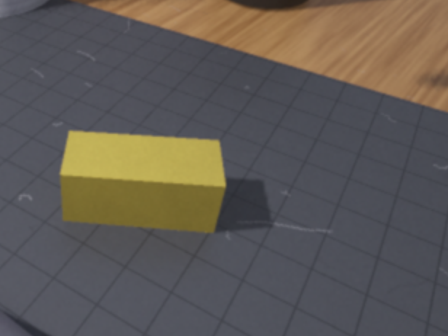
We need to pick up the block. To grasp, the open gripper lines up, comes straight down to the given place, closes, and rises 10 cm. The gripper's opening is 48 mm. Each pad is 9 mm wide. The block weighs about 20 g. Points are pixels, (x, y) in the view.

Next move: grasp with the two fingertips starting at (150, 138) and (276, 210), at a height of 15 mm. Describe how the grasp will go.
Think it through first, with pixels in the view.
Way in: clear.
The fingers overlap it by 6 mm from their tips.
They meet a corner or a slope.
That's too steep for friction to hold.
Answer: It slips out as the fingers close.
